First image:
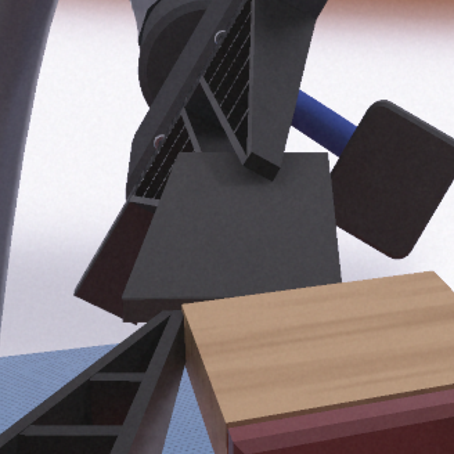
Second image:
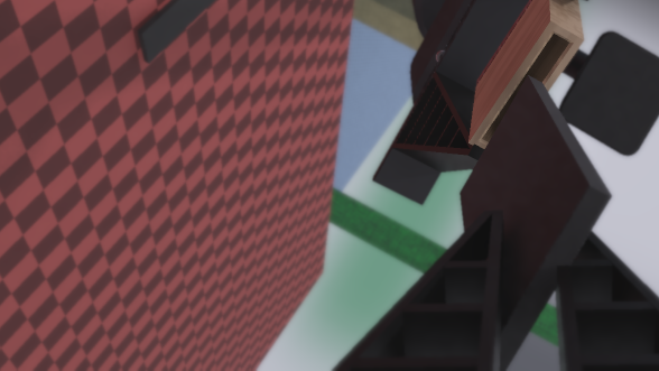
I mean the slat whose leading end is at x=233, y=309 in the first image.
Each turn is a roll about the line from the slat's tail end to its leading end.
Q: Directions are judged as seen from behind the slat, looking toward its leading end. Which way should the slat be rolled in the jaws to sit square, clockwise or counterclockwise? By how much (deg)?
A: counterclockwise, 31 degrees
